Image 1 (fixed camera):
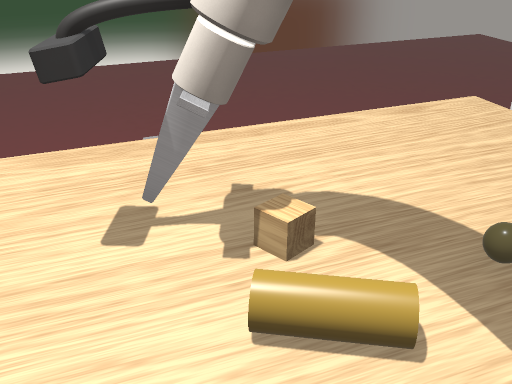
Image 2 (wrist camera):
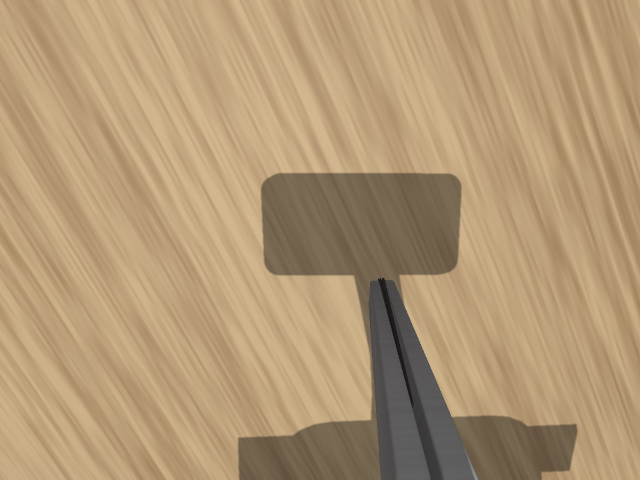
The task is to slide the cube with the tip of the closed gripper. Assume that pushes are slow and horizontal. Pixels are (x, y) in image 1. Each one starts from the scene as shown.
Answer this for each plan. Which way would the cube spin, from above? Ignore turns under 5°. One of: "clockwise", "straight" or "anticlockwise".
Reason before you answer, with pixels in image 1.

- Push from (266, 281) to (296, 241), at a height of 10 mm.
Center of mass: (284, 226)
Looking along the push, its line passes 12 mm right of the center of mass.
Pushing on the right turns it counterclockwise.
Answer: anticlockwise

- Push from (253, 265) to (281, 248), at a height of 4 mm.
Center of mass: (284, 226)
Looking along the push, its line passes 7 mm right of the center of mass.
Pushing on the right turns it counterclockwise.
Answer: anticlockwise
